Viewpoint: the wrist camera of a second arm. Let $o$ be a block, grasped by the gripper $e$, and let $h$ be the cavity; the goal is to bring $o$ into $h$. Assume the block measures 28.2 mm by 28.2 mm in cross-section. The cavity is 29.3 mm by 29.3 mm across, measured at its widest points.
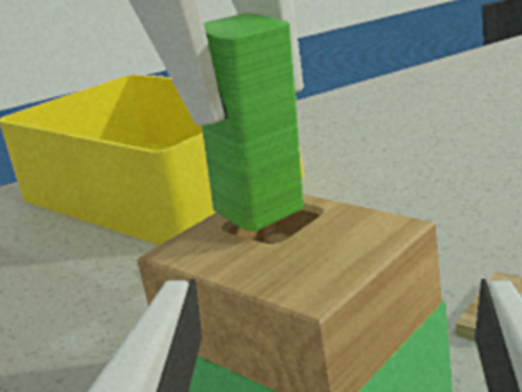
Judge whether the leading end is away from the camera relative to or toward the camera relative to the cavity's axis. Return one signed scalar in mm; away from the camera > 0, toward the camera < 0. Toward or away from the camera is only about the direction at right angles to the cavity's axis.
-1
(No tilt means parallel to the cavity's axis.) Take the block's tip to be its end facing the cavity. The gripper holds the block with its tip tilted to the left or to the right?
The tip is tilted to the left.
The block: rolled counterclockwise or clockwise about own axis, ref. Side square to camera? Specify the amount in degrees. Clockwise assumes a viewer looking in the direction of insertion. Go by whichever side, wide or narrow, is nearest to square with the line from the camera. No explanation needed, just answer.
counterclockwise, 33 degrees
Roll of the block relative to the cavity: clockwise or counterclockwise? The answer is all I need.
clockwise
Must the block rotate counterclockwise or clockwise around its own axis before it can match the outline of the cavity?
counterclockwise
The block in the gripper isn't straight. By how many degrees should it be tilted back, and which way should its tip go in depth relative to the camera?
4°, tip toward the camera
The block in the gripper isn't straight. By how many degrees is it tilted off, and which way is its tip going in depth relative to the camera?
4°, tip away from the camera
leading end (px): (258,207)
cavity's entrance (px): (273,219)
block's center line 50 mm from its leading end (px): (245,88)
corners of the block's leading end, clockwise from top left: (210,208), (265,185), (306,206), (250,233)
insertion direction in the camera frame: [0.12, 0.93, 0.34]
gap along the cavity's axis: 7 mm
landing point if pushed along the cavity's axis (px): (261,223)
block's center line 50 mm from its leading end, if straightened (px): (237,87)
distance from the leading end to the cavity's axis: 5 mm
